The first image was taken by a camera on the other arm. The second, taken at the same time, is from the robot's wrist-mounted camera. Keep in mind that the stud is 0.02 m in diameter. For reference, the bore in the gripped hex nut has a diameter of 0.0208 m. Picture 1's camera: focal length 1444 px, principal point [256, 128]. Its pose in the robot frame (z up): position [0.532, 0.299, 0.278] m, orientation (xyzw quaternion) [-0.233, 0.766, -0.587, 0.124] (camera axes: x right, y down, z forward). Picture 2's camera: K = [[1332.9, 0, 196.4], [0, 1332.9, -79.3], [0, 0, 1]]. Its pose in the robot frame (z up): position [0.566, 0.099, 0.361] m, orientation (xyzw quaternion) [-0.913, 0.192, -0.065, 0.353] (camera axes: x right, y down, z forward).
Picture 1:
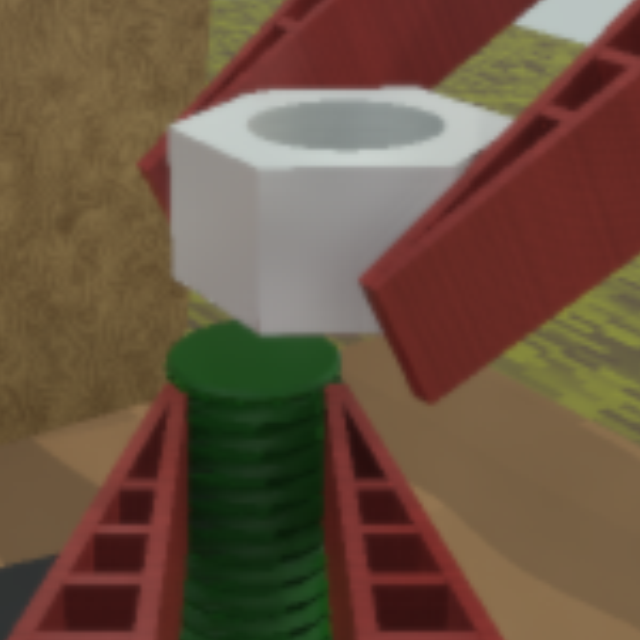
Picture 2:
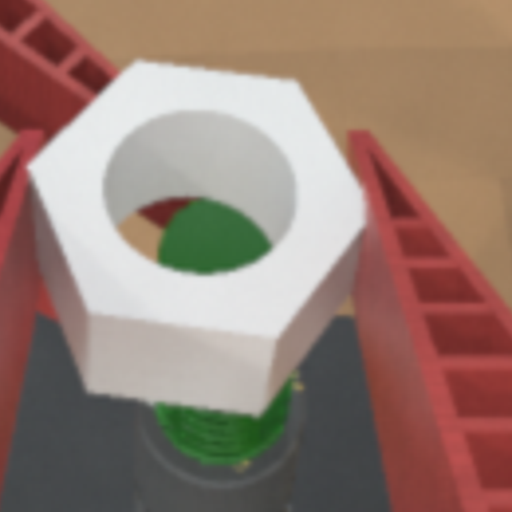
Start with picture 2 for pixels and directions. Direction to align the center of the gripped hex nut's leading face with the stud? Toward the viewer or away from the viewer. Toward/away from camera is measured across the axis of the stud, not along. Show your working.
Picture 2: leading end at [190, 272], stud at [234, 254]
Picture 1: leading end at [345, 277], stud at [254, 353]
Let g be the gap along the axis, d the offset away from picture 2's camera, and s the offset to the right in picture 2
s ≈ -5.1 mm
In picture 2 it looks -2.5 mm out along the axis: 0.53 g + 0.85 d + 0.02 s = -2.5
In picture 1 it looks 8.1 mm out along the axis: 0.9 g - 0.23 d + 0.36 s = 8.1
Solving: g = 8.9 mm, d = -8.4 mm
Answer: Away
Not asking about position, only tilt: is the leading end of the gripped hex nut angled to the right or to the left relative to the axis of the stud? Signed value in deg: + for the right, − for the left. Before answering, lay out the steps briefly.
Leading end at [190, 272]
10 mm back along its center line: [196, 224]
If it were straight, that would be at [193, 223]
The difference has a component of 3.1 px to the right
At about 9.11 px/mm, that's 3.1 / 9.11 = 0.3 mm
Its back end leans asin(0.3 / 10) = 2° that way, so its leading end points to the left
Answer: -2
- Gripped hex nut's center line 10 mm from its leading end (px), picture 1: [345, 188]
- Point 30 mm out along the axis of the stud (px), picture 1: [253, 87]
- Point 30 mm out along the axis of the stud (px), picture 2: [248, 103]
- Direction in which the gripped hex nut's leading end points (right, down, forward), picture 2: [-0.07, 0.71, 0.70]
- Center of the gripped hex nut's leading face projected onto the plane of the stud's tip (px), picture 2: [188, 312]
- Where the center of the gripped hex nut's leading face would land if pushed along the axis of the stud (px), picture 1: [343, 352]
